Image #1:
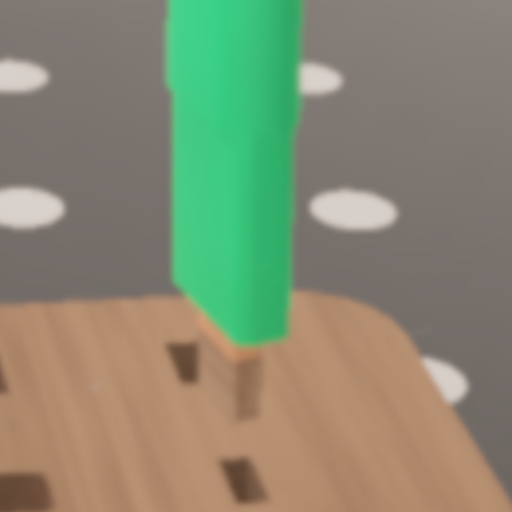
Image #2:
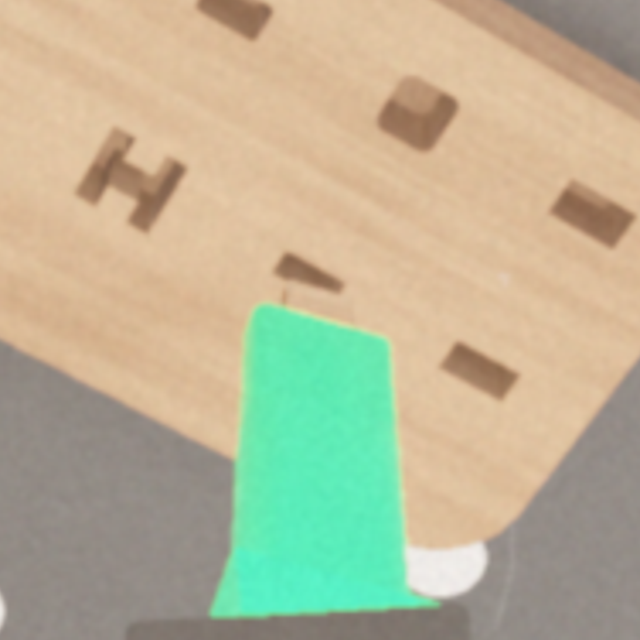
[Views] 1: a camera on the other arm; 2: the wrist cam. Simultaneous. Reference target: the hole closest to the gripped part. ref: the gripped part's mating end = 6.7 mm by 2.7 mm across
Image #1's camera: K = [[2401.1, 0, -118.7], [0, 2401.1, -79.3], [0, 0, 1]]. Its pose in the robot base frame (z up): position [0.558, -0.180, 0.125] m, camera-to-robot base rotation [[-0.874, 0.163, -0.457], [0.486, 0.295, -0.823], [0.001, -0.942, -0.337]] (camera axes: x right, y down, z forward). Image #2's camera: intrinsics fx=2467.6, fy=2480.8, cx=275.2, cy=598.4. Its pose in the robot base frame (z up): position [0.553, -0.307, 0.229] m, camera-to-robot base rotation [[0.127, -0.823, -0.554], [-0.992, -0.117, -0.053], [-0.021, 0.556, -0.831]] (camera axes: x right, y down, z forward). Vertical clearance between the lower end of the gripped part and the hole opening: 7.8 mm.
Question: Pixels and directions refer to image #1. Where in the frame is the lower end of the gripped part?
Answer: (228, 401)
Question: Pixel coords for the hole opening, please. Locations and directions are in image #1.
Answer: (243, 480)
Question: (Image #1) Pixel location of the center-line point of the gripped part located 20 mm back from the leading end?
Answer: (231, 188)
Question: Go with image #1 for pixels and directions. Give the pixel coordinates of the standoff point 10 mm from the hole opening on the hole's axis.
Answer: (249, 377)
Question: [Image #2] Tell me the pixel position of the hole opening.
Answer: (309, 278)
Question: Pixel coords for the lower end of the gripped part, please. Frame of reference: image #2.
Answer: (316, 301)
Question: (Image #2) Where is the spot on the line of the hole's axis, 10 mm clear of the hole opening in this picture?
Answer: (308, 326)
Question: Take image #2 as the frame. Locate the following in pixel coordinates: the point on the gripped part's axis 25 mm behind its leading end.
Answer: (318, 423)
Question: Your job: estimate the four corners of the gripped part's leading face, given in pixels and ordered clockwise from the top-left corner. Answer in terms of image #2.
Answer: (287, 278), (354, 298), (345, 323), (278, 303)
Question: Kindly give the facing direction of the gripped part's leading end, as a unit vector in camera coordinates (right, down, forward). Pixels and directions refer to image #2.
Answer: [0.01, -0.52, 0.85]
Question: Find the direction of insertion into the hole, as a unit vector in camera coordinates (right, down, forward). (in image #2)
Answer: [0.02, -0.56, 0.83]
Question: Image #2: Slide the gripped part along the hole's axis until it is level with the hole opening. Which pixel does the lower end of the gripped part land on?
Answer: (317, 264)
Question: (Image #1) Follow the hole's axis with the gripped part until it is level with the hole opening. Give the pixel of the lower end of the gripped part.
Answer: (224, 482)
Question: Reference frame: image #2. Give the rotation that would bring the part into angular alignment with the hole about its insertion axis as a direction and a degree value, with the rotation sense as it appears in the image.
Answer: clockwise 13 deg
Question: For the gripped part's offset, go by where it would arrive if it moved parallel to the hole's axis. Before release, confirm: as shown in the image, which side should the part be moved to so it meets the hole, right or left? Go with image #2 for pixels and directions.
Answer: Left
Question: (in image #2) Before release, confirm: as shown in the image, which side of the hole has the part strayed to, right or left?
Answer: Right
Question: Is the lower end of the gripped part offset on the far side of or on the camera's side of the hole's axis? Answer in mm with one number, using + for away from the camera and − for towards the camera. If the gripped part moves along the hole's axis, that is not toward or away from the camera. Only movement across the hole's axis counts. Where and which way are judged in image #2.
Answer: -1.5
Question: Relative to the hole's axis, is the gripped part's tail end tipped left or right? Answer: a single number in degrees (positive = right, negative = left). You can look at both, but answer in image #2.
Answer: 1
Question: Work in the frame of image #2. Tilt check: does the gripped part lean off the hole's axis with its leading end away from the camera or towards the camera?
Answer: away
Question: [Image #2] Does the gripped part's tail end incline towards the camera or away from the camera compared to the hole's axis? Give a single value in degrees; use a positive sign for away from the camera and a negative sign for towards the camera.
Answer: -2
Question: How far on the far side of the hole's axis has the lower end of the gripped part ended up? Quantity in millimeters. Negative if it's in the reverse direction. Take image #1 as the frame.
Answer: -0.5
